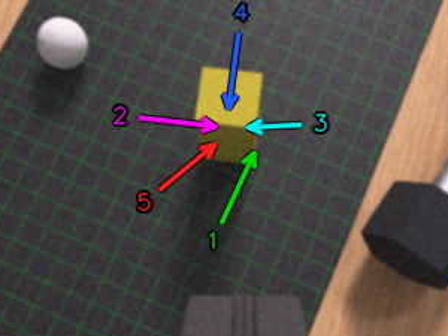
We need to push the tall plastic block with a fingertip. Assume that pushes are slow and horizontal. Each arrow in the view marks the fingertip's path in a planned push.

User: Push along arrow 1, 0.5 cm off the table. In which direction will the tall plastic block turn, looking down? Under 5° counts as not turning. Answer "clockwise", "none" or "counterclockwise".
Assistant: counterclockwise

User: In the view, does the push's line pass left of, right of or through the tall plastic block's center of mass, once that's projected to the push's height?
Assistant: Right of it

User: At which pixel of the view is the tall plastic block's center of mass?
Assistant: [230, 120]

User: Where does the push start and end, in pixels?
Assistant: From [222, 222] to [254, 153]
